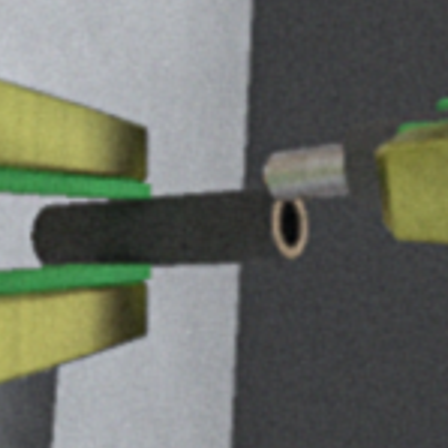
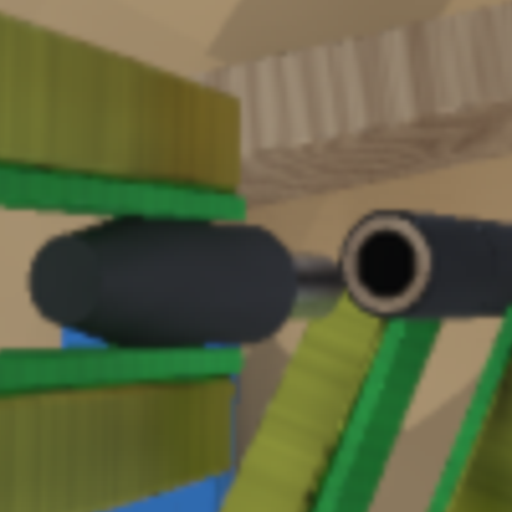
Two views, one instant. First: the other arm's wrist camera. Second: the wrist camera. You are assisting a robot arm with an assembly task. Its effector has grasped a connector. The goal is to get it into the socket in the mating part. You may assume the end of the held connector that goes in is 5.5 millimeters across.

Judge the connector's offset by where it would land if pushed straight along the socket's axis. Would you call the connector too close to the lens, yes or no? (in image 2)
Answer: No
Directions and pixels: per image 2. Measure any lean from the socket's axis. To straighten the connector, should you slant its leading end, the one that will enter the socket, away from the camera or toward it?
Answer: away
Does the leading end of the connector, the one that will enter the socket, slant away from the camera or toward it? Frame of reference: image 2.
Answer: toward
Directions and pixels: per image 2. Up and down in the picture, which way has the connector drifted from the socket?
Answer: Down
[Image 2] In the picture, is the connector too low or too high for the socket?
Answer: It's too low in the picture.
